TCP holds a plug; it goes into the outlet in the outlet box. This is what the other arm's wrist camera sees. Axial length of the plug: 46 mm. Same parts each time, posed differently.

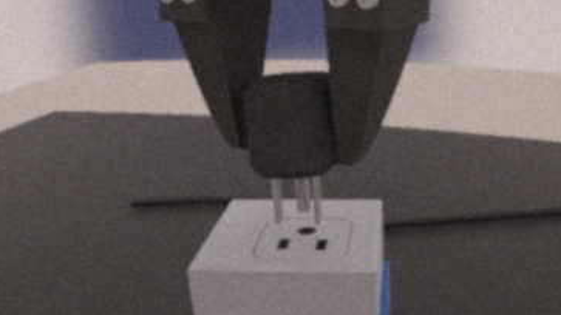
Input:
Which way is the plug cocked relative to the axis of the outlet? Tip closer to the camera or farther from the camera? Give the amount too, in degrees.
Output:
Closer, 5°
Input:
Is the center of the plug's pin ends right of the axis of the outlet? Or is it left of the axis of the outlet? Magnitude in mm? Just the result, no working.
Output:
Left, 0.6 mm
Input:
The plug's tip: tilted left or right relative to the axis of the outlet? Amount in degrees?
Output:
0°
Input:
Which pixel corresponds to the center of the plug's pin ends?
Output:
(301, 216)
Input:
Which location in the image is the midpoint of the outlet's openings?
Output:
(304, 237)

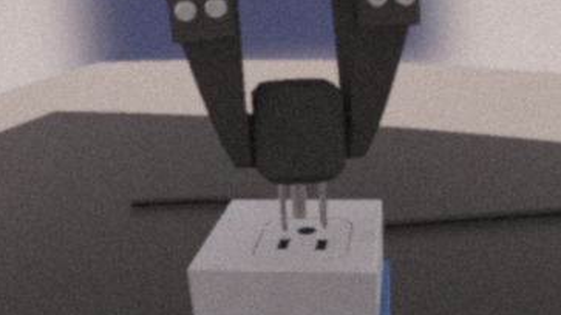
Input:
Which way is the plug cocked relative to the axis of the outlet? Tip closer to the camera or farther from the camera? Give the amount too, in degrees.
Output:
Closer, 6°
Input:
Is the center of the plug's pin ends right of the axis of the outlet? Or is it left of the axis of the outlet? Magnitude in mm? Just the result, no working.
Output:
Left, 0.5 mm
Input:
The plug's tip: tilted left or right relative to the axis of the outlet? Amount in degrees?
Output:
Left, 1°
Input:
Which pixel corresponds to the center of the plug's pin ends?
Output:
(301, 222)
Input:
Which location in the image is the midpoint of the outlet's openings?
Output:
(304, 237)

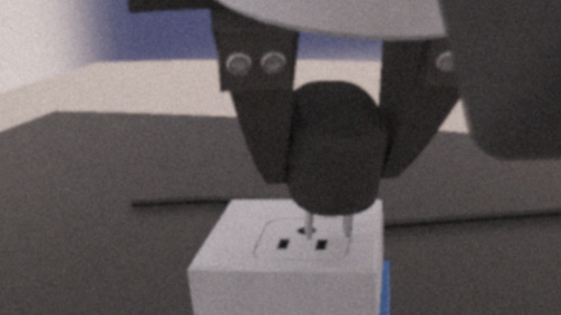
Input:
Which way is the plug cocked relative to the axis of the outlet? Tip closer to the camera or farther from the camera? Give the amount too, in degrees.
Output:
Farther, 20°
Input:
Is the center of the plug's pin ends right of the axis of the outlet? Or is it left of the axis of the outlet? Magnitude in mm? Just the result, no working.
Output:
Right, 6.9 mm
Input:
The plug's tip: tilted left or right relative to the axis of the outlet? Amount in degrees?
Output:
Left, 6°
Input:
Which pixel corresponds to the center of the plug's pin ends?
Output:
(324, 222)
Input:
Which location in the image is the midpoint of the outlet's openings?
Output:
(304, 237)
